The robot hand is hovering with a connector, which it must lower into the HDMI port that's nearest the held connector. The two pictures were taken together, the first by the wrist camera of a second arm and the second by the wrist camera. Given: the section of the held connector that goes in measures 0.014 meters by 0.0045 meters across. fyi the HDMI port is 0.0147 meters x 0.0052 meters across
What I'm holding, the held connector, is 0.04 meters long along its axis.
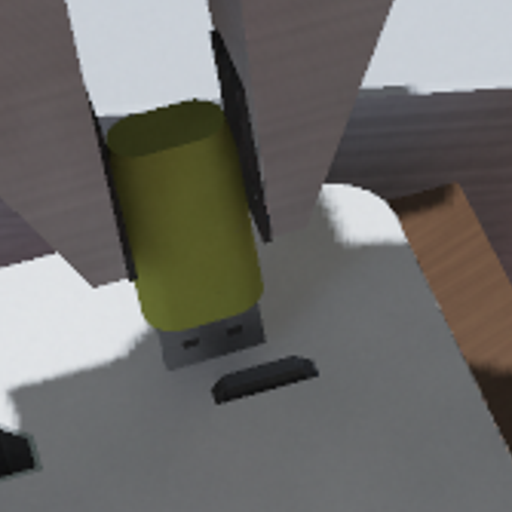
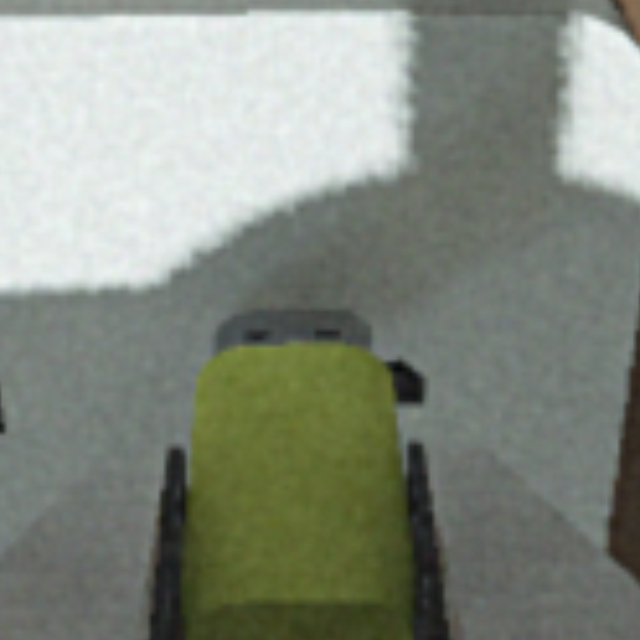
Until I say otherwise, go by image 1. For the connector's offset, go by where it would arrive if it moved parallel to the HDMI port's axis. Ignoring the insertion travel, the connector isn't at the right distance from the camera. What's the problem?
It's too far from the camera.
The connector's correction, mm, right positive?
6.0 mm
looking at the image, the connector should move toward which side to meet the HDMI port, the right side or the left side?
the right side
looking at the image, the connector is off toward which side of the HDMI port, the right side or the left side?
the left side
